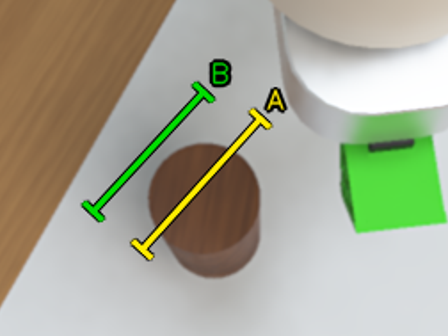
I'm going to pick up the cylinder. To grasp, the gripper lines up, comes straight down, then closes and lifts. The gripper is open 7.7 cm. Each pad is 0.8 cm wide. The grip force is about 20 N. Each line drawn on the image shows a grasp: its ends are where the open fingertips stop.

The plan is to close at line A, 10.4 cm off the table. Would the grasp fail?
Yes
